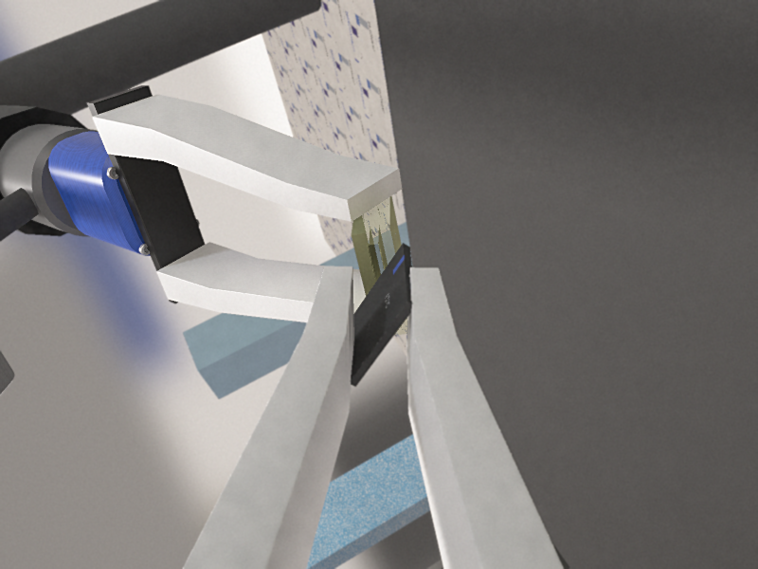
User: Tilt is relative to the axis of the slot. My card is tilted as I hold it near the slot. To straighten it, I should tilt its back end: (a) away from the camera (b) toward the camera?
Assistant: a
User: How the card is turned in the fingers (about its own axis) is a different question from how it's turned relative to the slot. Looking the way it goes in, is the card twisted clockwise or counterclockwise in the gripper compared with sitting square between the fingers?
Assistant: It's twisted clockwise in the gripper.
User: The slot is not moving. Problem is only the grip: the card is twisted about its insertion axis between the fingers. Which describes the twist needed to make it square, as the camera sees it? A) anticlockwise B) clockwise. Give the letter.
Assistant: A
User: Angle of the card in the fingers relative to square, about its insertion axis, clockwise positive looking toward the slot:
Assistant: +31°
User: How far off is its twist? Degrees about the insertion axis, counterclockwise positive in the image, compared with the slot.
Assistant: -43
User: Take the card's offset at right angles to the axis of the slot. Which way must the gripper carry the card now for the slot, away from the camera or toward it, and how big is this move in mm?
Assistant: Away from the camera, 2.1 mm.
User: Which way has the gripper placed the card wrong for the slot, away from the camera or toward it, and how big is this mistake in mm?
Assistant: Toward the camera, 2.1 mm.
